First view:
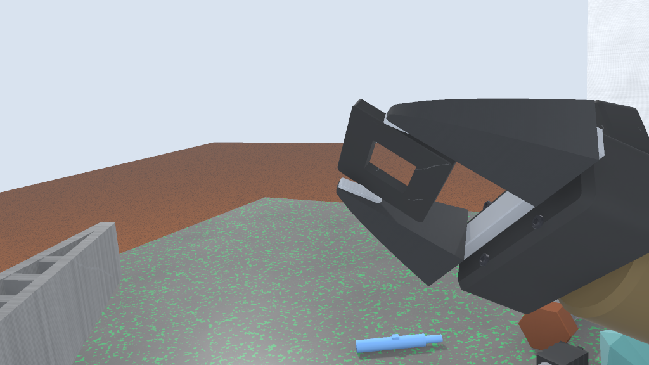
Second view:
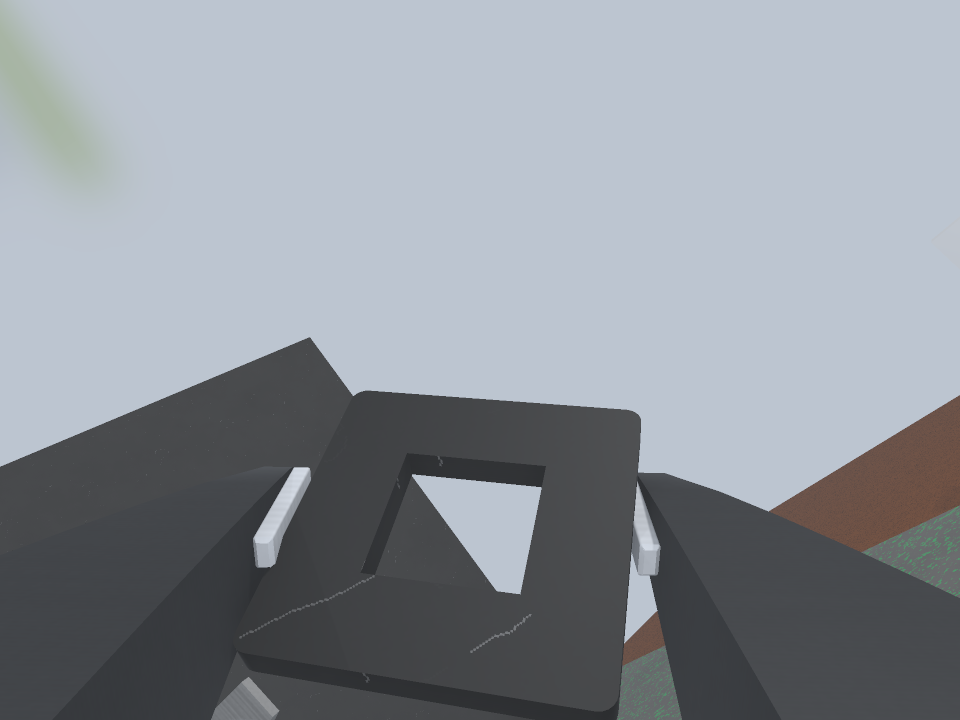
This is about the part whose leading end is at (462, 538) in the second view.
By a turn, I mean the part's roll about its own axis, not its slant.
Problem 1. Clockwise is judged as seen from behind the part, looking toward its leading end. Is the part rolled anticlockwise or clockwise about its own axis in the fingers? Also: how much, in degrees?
clockwise, 11 deg
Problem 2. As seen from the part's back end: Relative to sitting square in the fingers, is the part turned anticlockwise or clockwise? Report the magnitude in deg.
clockwise, 11 deg
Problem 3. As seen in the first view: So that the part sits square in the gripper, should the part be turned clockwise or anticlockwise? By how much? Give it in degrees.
clockwise, 11 deg
